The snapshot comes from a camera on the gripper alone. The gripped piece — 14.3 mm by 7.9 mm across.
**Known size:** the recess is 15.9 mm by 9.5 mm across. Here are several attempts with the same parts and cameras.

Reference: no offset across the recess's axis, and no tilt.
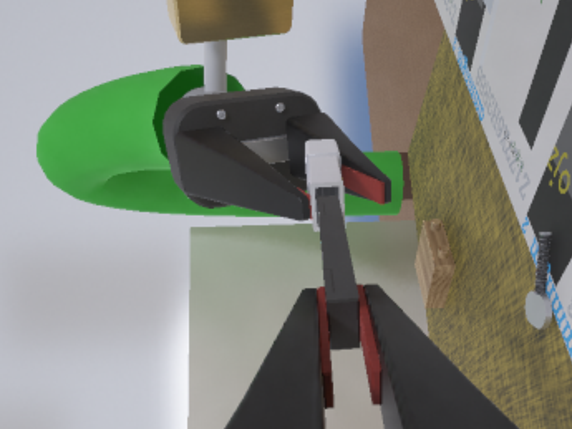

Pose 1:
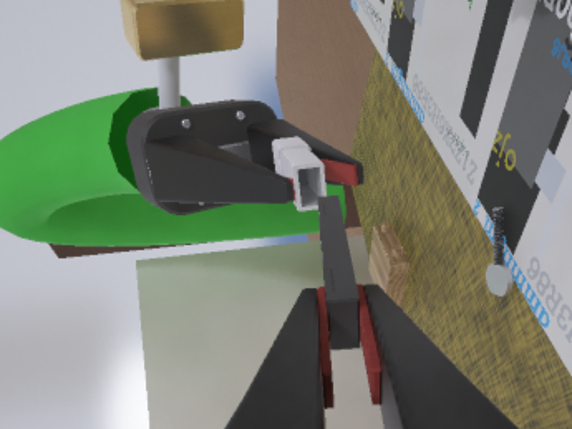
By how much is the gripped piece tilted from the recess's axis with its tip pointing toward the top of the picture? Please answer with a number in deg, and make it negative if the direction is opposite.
4.0
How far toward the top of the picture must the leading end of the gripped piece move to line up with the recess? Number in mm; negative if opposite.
4
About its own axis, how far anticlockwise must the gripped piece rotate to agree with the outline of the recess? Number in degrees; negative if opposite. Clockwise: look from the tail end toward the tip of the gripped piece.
1.6
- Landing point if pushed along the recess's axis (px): (315, 196)
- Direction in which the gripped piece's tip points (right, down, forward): [-0.06, -0.50, 0.87]

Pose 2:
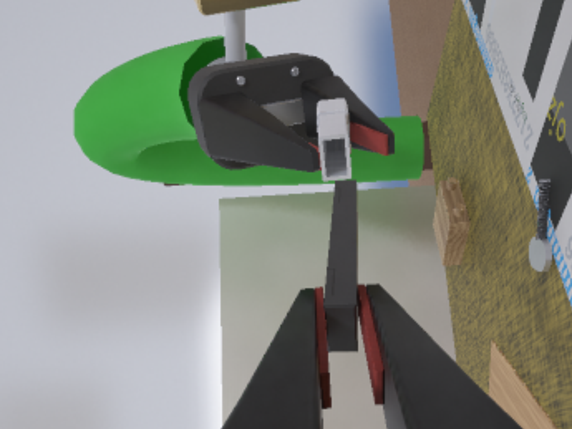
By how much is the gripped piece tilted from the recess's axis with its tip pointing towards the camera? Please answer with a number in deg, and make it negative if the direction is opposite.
2.4
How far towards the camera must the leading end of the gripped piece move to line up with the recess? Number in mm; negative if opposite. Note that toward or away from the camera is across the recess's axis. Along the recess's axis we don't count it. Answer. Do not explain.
4
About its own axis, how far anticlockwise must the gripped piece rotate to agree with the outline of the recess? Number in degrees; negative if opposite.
2.7
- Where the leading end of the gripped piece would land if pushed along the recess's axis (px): (343, 166)
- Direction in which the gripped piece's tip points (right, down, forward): [0.03, -0.57, 0.82]
